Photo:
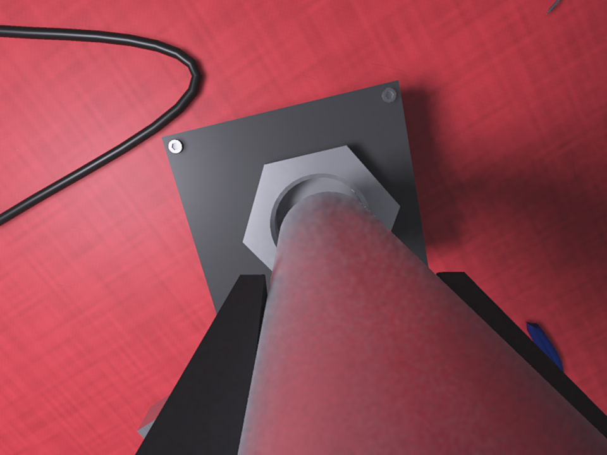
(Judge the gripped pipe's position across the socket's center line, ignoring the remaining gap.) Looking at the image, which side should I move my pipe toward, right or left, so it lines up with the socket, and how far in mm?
Left, 1.0 mm
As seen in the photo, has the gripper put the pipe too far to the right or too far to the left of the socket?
It has put it too far to the right.
